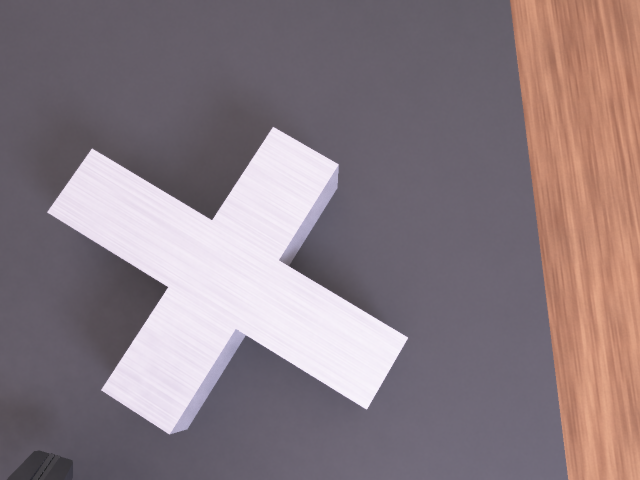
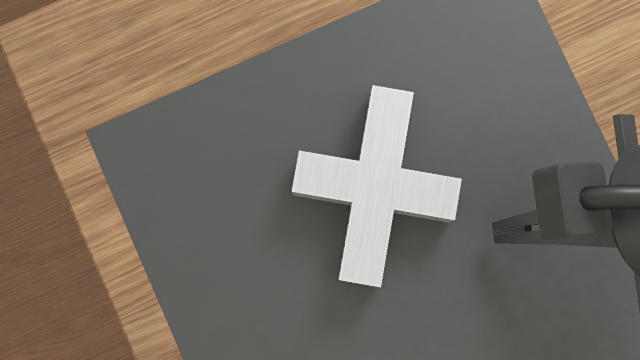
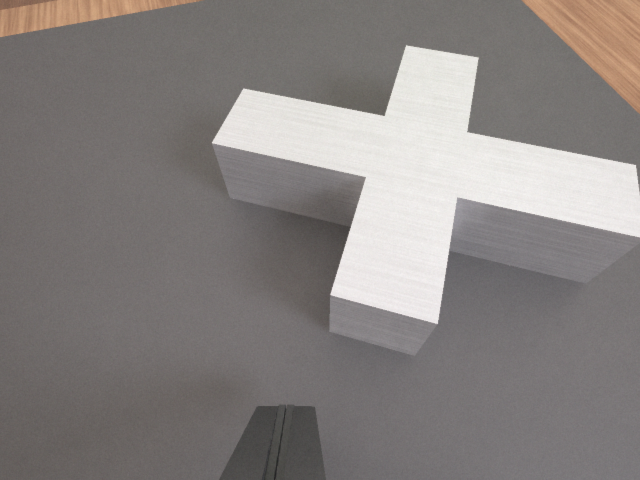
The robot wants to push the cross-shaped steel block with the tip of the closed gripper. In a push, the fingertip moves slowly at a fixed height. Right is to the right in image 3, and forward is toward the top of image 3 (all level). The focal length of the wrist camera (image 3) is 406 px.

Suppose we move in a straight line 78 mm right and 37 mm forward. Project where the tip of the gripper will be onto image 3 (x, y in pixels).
(545, 286)

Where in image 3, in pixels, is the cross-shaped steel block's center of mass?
(409, 183)

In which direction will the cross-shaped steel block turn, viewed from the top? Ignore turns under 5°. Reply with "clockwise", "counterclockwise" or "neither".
counterclockwise

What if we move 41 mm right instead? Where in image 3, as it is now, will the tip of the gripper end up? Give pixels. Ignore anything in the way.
(444, 416)

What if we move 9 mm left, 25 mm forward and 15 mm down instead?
(264, 340)

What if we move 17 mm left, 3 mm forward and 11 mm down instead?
(232, 411)

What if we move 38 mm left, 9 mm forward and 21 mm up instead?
(116, 361)
